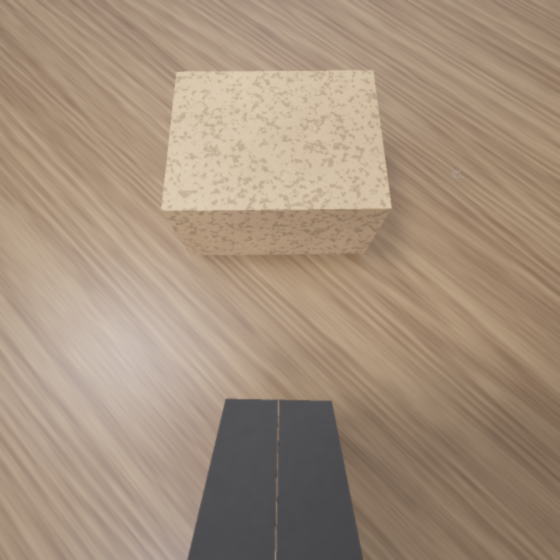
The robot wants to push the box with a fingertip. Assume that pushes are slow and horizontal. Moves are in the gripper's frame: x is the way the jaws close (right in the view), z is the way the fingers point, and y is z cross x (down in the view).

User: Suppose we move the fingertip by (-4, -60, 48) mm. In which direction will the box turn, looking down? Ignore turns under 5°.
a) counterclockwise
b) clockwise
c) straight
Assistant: c
